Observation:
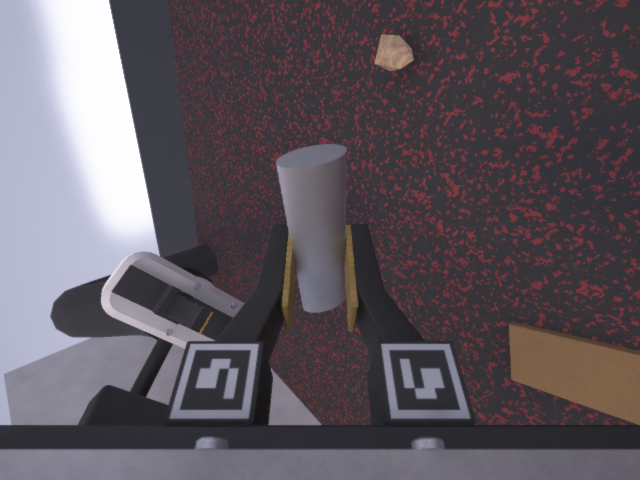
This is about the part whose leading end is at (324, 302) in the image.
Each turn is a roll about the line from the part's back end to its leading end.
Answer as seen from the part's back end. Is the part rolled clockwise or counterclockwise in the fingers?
counterclockwise
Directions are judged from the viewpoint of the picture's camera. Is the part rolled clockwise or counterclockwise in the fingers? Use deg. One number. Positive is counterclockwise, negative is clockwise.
16
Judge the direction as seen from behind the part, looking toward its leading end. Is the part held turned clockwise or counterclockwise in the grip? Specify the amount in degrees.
16° counterclockwise
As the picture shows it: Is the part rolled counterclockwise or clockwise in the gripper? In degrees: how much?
16° counterclockwise
